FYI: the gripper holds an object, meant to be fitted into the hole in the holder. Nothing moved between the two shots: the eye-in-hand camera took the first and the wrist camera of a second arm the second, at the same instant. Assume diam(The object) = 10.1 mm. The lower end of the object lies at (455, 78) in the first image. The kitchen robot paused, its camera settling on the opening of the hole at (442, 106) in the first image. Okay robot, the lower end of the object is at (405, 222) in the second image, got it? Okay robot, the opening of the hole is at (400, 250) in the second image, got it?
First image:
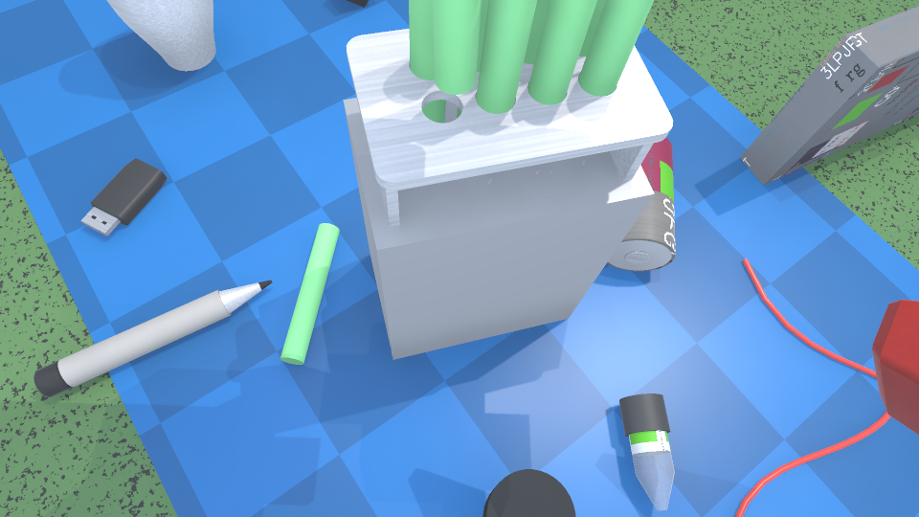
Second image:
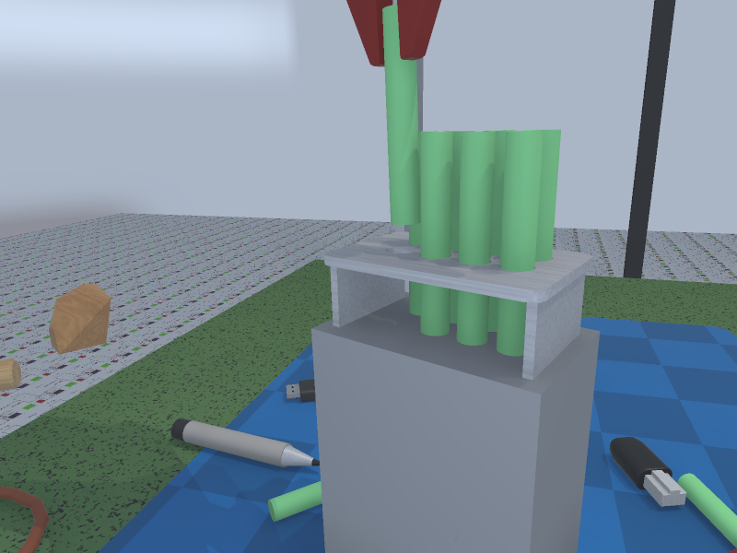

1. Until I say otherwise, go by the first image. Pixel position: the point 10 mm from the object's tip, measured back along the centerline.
(455, 46)
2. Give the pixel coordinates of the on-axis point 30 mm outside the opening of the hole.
(447, 8)
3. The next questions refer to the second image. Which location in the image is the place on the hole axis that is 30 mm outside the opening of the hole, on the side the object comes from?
(399, 161)
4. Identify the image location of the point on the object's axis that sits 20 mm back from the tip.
(403, 162)
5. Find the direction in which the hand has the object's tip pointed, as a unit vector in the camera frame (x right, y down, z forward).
[0.05, 0.97, 0.25]
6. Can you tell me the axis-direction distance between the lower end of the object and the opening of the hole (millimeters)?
10 mm
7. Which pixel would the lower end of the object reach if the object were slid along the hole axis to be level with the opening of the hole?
(405, 251)
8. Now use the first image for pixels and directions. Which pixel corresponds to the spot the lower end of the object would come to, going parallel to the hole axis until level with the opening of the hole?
(452, 106)
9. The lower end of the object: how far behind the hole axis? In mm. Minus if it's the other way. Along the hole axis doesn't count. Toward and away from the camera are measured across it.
0
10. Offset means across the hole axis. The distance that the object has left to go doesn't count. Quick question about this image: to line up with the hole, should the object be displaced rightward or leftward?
It should be displaced leftward.
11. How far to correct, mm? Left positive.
3 mm
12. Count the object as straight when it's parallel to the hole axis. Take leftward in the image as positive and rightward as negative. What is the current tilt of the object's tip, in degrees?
-2°
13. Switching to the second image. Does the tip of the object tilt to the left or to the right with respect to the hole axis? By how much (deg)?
right, 1°
